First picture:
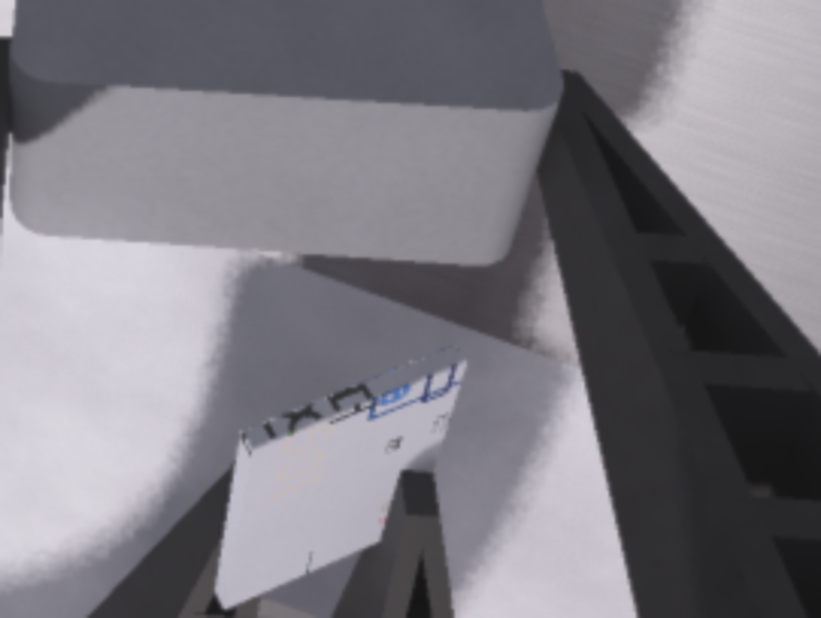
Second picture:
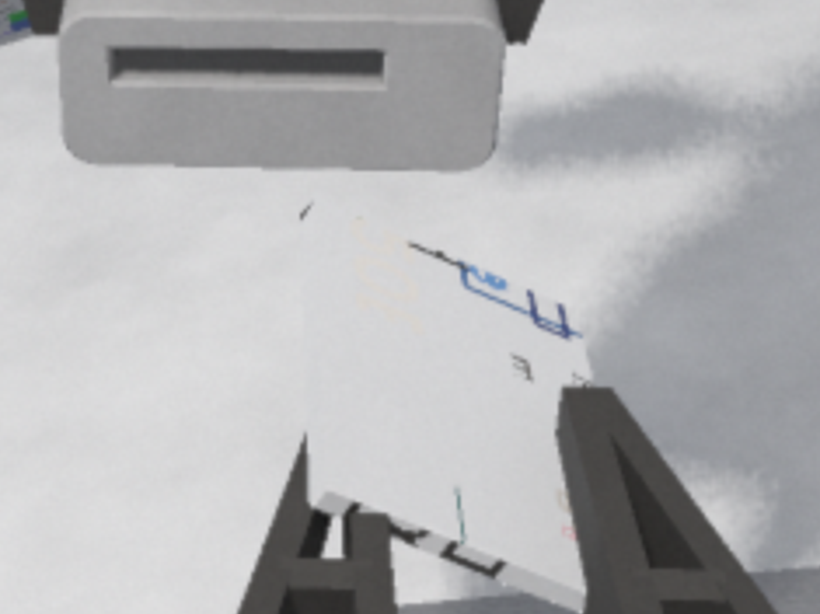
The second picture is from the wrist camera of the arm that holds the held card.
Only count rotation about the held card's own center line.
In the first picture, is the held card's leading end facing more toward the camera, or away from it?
toward
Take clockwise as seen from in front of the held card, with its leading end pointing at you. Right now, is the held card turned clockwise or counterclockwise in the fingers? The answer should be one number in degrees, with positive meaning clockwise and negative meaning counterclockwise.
-27
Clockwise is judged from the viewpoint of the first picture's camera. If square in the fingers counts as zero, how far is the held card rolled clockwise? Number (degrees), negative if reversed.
-27
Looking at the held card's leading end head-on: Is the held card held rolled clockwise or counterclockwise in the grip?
counterclockwise
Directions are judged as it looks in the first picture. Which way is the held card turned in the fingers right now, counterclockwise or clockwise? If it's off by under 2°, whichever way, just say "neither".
counterclockwise
